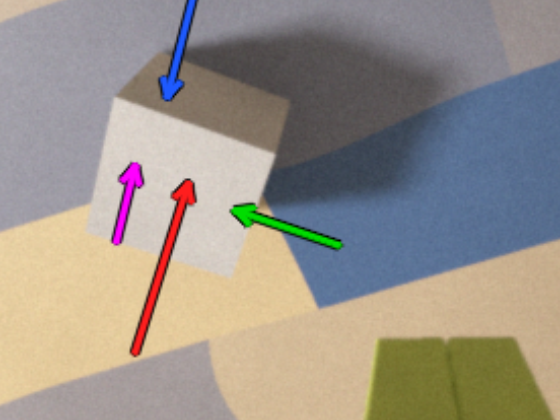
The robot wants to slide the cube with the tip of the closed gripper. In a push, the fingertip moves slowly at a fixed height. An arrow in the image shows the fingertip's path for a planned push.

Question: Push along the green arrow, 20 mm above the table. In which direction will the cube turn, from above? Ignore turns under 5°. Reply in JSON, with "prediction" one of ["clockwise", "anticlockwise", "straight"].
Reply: {"prediction": "clockwise"}
